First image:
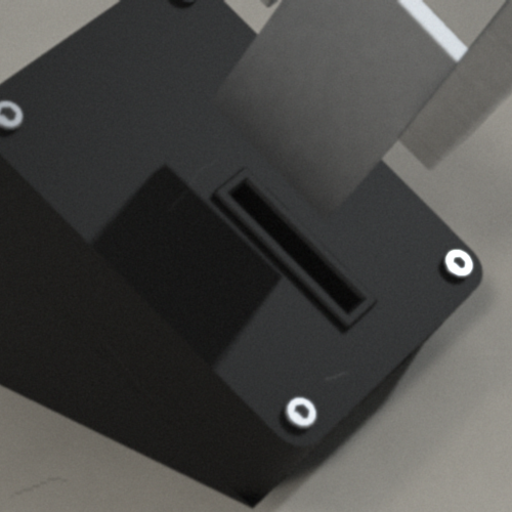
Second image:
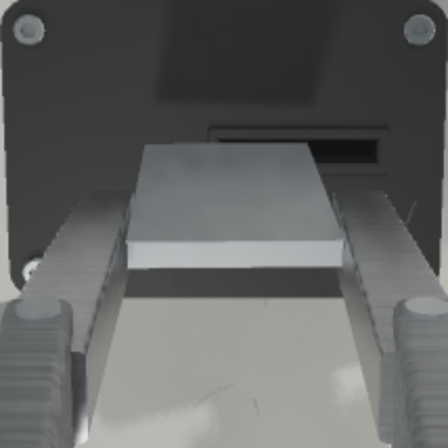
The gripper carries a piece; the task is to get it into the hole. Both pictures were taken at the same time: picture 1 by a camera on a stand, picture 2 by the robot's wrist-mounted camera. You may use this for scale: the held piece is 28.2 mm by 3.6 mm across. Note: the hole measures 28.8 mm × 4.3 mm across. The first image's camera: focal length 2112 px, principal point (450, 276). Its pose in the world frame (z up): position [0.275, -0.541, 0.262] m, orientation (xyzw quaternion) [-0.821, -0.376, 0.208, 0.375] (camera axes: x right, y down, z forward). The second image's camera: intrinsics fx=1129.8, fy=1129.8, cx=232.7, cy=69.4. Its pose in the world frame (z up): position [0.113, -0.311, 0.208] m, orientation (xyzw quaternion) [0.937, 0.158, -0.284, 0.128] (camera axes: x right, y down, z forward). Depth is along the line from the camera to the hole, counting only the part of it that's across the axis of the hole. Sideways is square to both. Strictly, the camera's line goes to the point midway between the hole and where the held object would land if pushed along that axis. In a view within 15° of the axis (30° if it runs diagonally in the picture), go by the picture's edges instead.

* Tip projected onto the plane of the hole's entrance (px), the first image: (253, 184)
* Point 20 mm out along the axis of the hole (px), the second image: (305, 183)
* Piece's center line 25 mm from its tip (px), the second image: (229, 194)
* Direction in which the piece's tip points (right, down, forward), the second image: [-0.03, -0.18, 0.98]
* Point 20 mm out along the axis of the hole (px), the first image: (340, 190)
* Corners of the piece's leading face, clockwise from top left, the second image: (145, 143), (306, 142), (306, 162), (145, 163)

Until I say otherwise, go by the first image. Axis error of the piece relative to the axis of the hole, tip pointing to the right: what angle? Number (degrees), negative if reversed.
-2
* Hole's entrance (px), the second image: (298, 152)
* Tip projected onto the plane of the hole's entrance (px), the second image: (226, 139)
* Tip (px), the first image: (273, 156)
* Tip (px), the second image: (226, 153)
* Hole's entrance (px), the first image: (297, 245)
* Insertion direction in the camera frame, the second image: [0.00, -0.18, 0.98]

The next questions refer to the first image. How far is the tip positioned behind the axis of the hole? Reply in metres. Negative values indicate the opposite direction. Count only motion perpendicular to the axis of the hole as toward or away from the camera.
+0.005
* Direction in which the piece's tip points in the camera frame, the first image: [-0.44, 0.43, 0.79]
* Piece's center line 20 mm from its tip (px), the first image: (319, 98)

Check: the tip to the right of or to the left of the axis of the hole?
Left

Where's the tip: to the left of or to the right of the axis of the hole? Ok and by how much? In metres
0.013 m left
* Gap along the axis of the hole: 0.010 m

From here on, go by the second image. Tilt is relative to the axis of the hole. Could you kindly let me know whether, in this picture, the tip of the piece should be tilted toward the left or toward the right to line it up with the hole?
The tip should be tilted toward the right.

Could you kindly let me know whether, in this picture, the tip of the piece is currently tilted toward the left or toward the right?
The tip is tilted toward the left.

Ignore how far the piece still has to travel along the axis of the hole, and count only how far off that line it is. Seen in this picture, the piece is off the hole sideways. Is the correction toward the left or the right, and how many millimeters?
Toward the right, 13 mm
